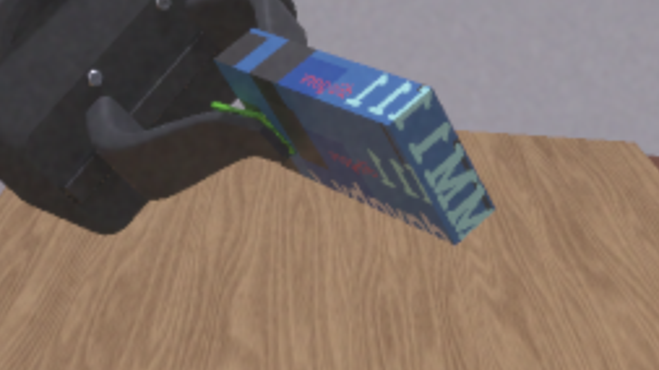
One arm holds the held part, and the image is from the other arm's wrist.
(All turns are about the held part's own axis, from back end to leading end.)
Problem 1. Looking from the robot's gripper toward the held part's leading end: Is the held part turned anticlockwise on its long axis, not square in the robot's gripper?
Yes
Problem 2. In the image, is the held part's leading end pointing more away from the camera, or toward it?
Toward
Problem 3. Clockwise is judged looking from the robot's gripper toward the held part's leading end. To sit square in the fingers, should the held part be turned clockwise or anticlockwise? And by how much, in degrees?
8.9 deg clockwise
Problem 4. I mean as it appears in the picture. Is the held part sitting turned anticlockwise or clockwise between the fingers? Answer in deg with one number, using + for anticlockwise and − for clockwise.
-8.9
